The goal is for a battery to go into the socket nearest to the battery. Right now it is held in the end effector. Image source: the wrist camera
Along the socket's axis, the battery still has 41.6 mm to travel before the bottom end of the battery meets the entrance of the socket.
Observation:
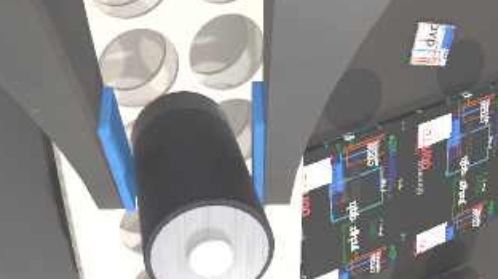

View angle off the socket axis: 25°
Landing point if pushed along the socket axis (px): (140, 78)
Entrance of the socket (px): (138, 69)
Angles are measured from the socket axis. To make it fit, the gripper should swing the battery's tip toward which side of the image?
Left
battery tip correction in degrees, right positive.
-11
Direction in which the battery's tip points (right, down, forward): [-0.16, -0.47, 0.87]
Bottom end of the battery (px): (181, 136)
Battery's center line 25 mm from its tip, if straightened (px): (214, 183)
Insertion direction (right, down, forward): [-0.36, -0.44, 0.82]
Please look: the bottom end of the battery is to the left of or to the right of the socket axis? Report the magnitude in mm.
Right, 1 mm
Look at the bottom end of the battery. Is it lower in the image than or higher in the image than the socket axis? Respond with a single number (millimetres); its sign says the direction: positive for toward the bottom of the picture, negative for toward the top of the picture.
3
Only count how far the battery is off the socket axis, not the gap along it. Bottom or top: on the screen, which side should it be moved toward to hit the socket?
top
